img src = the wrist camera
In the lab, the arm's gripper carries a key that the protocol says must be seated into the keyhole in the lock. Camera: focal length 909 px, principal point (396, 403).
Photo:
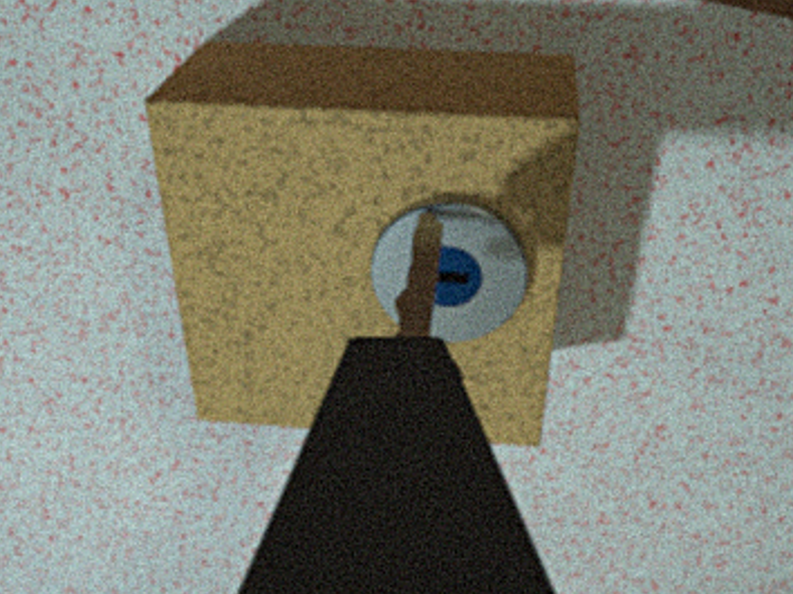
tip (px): (425, 217)
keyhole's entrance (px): (447, 277)
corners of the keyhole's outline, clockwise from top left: (427, 269), (469, 272), (468, 284), (426, 282)
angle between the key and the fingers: 15 degrees
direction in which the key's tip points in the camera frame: [0.11, -0.77, 0.62]
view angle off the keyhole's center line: 29 degrees
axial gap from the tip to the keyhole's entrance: 1.4 mm
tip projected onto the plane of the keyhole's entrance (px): (425, 213)
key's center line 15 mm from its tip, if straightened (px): (416, 256)
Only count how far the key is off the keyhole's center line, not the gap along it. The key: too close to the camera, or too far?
Too close
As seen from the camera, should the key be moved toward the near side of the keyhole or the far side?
far
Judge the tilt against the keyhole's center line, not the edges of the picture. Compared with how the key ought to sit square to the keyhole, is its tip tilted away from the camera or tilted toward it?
Toward it
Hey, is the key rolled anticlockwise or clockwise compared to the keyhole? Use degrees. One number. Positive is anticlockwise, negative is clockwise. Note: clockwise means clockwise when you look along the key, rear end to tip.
0
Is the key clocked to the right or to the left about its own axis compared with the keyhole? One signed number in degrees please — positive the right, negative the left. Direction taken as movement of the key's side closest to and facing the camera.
0
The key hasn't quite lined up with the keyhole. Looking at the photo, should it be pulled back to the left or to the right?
It should be pulled back to the right.
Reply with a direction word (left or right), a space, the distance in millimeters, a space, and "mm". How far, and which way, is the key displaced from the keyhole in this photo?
left 6.2 mm
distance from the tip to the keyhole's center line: 13.4 mm
